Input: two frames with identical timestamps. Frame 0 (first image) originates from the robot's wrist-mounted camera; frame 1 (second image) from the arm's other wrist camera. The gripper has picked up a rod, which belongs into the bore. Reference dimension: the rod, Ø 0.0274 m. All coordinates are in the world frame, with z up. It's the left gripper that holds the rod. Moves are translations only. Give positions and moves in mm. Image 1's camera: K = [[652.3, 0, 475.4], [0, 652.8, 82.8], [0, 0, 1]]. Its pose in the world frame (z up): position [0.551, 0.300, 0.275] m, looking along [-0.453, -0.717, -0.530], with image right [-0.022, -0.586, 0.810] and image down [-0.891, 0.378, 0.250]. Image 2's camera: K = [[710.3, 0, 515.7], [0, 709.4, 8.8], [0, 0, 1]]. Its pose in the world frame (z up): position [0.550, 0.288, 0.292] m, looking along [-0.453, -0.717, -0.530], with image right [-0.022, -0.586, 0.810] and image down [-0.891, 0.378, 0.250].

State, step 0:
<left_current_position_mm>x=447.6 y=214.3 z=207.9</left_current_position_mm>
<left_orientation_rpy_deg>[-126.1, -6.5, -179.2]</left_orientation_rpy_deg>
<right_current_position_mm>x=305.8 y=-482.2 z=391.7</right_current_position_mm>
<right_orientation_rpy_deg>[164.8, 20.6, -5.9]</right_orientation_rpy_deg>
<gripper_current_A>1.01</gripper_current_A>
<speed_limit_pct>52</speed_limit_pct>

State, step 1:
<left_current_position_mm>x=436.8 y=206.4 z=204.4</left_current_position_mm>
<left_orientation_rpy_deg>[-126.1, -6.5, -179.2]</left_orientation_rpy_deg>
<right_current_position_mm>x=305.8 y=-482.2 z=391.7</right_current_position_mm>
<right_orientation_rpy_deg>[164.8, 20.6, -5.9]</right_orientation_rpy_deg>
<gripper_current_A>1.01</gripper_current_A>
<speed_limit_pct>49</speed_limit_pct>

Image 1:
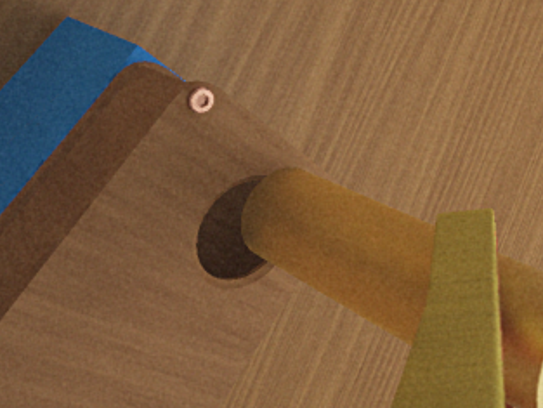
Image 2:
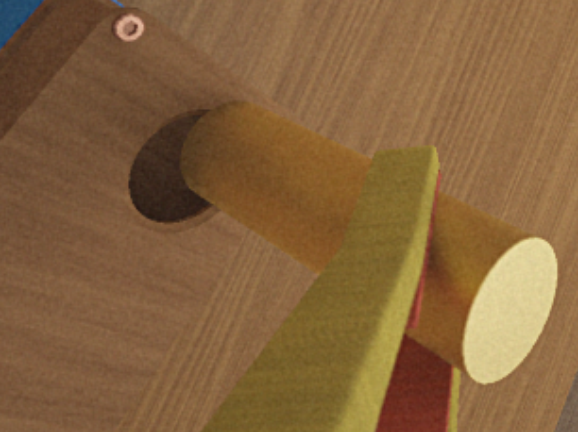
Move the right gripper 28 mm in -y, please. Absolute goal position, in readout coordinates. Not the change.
x=305.8 y=-510.2 z=391.7
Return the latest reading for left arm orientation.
[-126.1, -6.5, -179.2]
